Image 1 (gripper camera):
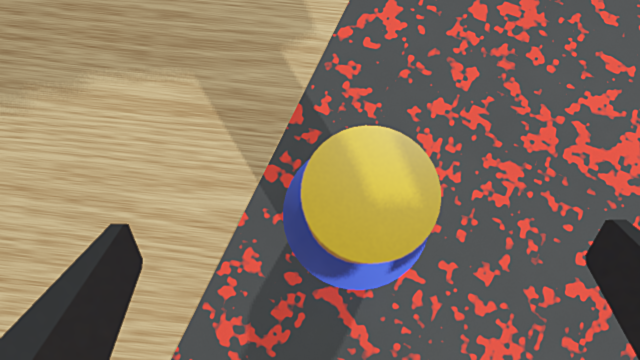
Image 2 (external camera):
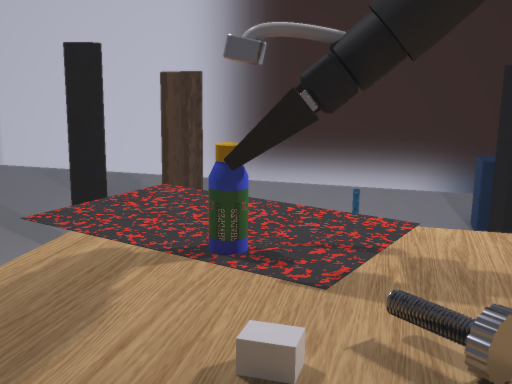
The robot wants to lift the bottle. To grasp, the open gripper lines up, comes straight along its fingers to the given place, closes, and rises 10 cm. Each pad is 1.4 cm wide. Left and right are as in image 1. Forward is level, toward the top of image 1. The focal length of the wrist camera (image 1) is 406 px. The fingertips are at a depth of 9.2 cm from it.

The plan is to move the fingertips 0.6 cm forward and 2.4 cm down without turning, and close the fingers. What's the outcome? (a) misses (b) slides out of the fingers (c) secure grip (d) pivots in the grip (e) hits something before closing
c
